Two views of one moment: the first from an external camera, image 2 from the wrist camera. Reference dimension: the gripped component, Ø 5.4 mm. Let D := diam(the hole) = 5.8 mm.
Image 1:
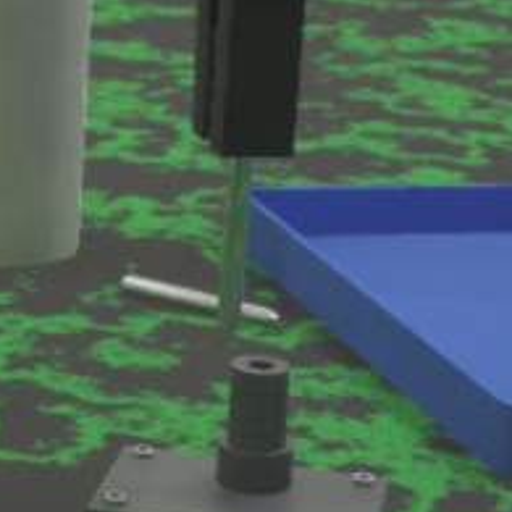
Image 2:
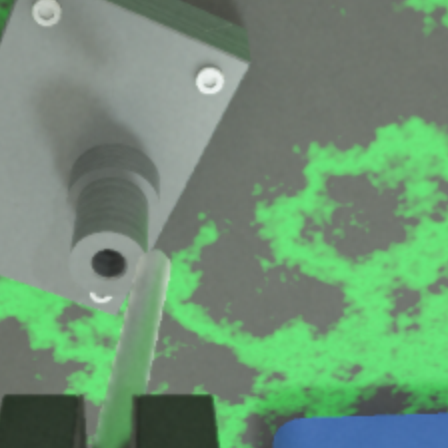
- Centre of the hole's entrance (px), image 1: [260, 364]
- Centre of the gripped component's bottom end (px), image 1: [227, 331]
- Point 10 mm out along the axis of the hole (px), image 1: [263, 321]
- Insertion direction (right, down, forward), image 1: [-0.04, 0.99, 0.16]
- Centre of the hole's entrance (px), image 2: [108, 264]
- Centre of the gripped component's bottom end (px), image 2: [156, 254]
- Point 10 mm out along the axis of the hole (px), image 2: [105, 299]
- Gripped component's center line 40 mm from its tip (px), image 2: [120, 419]
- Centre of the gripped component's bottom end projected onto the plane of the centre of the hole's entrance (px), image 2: [157, 236]
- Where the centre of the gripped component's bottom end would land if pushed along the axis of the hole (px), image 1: [226, 353]
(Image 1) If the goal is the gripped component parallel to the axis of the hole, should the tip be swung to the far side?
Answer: No
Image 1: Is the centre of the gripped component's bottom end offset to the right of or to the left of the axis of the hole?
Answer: Left
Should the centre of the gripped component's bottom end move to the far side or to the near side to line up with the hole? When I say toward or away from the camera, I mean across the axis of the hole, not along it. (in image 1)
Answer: Near side
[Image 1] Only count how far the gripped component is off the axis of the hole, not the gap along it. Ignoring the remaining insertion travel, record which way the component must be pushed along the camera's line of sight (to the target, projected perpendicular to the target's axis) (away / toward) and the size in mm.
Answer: Toward, 6.4 mm
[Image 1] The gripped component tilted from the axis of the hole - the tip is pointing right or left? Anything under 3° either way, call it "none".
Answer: none
